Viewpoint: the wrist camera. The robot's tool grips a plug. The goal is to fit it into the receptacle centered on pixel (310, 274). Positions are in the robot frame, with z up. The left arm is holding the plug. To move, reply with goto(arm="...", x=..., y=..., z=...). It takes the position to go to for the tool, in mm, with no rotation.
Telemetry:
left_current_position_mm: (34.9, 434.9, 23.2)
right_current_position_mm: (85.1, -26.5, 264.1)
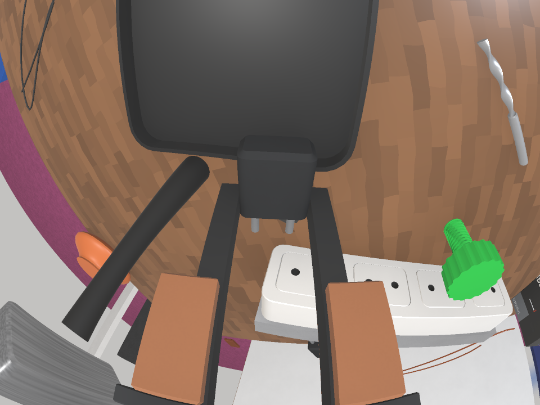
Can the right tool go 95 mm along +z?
goto(arm="right", x=85.1, y=-26.5, z=359.1)
